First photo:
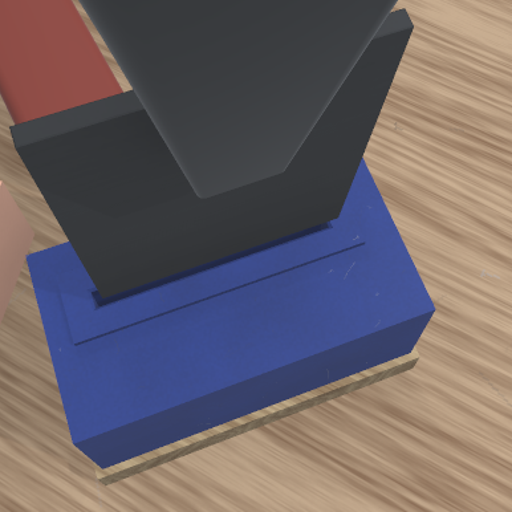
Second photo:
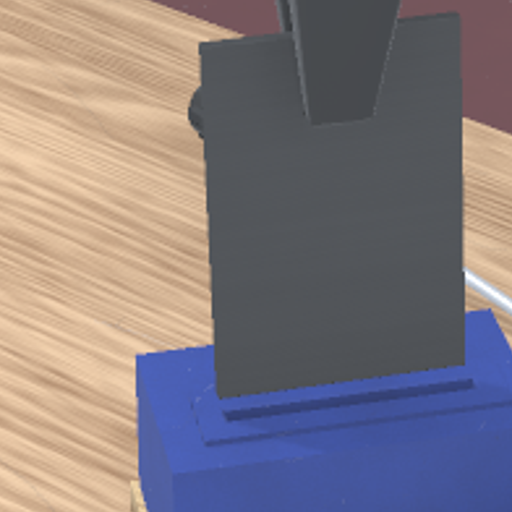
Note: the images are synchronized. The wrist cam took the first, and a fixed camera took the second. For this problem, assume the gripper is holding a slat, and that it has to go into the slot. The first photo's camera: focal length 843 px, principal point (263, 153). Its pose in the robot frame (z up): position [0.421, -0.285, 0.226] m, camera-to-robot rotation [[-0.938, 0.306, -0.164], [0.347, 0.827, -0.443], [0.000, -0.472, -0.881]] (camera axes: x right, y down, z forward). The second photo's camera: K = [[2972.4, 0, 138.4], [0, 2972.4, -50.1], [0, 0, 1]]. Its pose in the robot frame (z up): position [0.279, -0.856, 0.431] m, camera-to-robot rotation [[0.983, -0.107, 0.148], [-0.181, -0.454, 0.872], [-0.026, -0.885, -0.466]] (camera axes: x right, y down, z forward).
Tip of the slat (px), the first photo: (221, 251)
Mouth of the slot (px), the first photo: (212, 258)
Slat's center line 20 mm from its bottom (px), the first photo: (220, 222)
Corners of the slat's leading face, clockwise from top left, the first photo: (98, 285), (333, 205), (338, 218), (102, 298)
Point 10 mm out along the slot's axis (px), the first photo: (209, 241)
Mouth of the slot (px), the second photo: (351, 397)
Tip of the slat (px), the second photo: (341, 379)
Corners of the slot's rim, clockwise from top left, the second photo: (224, 409), (472, 376), (477, 386), (227, 419)
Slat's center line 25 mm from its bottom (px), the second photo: (337, 275)
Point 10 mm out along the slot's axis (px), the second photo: (351, 359)
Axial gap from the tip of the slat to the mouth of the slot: 0.46 cm
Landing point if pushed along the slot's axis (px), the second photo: (341, 396)
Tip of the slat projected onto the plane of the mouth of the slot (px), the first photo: (222, 258)
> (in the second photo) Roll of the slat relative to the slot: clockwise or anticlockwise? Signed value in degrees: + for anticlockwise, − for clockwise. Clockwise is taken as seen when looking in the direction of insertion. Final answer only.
0
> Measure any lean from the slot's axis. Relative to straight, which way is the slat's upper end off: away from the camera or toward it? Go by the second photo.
Its upper end is off away from the camera.
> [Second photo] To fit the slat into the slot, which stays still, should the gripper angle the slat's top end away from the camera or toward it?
Angle the top end 6 degrees toward the camera.
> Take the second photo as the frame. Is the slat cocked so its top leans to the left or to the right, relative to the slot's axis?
Left
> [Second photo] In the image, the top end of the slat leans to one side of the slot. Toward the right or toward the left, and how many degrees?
Toward the left, 2°
